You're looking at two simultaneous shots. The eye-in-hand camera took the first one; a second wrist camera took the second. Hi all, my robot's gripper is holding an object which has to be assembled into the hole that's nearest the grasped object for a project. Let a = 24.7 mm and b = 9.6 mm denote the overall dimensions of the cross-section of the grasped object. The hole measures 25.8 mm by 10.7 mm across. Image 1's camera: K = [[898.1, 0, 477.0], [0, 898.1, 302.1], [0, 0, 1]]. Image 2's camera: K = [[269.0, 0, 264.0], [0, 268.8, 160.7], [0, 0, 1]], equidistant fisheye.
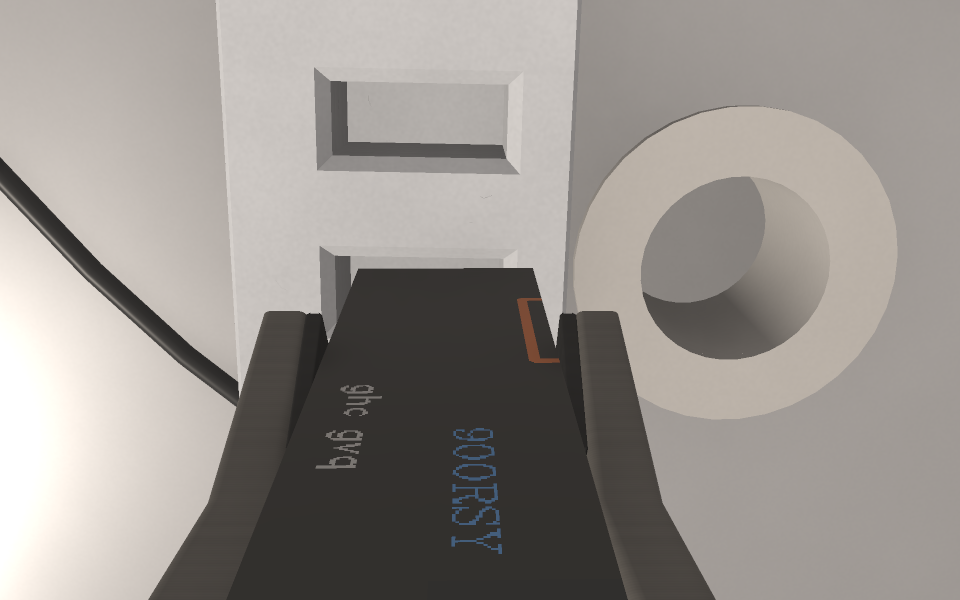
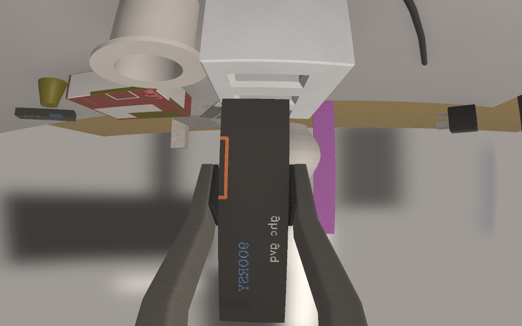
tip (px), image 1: (446, 300)
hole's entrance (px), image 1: (418, 294)
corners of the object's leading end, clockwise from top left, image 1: (358, 268), (532, 267), (531, 331), (361, 332)
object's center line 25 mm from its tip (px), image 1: (442, 365)
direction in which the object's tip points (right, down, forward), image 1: [-0.02, -0.31, 0.95]
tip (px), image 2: (256, 102)
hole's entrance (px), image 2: (267, 81)
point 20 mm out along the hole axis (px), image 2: (267, 132)
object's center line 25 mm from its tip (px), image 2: (254, 167)
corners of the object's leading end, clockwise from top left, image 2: (222, 98), (289, 99), (287, 106), (225, 105)
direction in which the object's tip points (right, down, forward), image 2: [0.02, -1.00, 0.08]
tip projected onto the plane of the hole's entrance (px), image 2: (256, 82)
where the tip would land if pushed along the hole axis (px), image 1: (447, 284)
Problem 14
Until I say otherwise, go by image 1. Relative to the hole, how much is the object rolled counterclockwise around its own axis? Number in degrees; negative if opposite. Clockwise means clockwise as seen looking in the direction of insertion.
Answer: 1
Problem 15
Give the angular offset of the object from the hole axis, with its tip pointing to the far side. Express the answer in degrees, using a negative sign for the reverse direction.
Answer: -1
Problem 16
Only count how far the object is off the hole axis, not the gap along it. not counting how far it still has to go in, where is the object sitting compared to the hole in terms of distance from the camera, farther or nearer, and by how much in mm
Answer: nearer, 2.2 mm
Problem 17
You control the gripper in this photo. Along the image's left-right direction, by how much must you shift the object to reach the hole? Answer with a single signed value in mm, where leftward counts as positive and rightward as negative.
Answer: +4.2 mm
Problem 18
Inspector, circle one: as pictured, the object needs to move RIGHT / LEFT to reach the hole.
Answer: Left
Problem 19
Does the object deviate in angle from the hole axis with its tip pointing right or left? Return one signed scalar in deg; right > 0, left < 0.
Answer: -1
